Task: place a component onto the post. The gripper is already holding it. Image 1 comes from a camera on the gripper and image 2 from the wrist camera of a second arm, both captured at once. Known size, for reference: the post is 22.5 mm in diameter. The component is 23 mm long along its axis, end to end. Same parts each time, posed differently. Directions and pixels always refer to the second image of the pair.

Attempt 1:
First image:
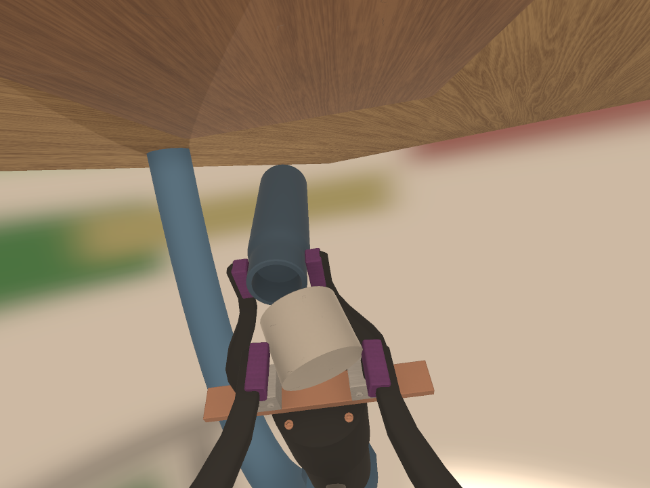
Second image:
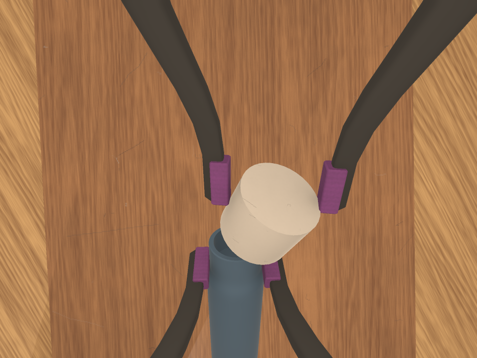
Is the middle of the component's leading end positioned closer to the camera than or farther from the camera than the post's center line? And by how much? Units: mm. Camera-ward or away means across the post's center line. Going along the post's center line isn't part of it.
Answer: 3.9 mm closer
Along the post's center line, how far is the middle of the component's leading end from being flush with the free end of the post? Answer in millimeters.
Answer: 9.8 mm

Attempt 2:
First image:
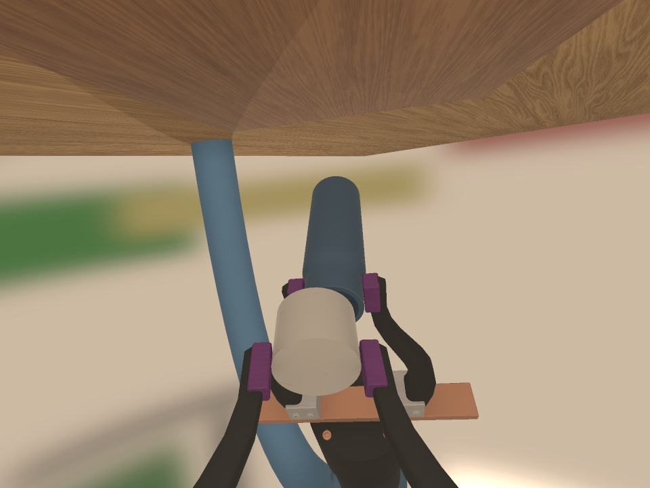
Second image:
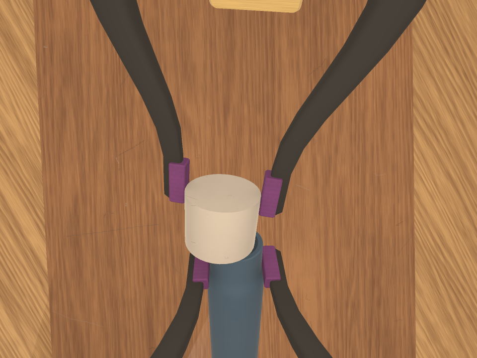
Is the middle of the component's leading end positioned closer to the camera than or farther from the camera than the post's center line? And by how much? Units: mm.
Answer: 1.2 mm closer
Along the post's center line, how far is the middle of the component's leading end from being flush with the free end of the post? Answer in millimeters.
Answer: 2.1 mm

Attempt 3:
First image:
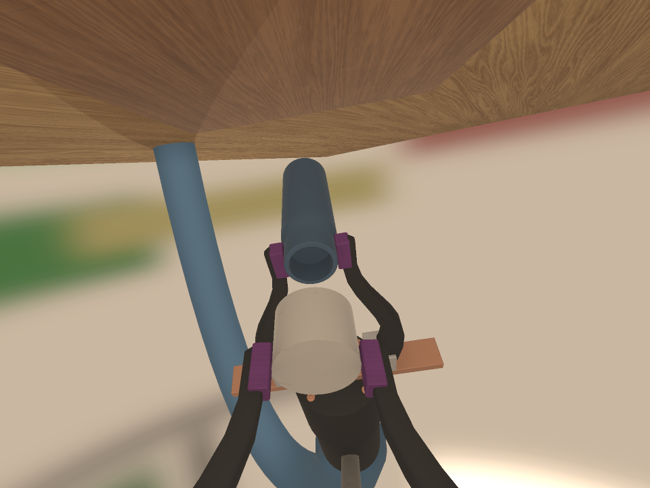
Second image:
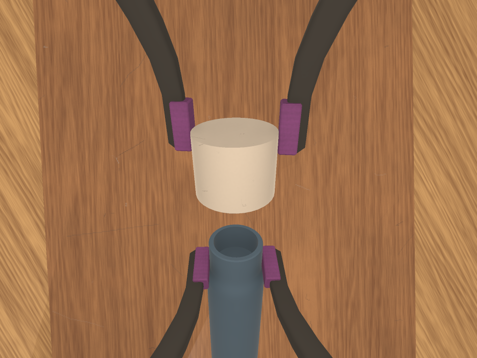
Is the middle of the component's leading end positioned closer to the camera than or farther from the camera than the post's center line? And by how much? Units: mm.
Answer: 2.5 mm closer
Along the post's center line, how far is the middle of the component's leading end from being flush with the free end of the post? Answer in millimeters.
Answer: 25.9 mm
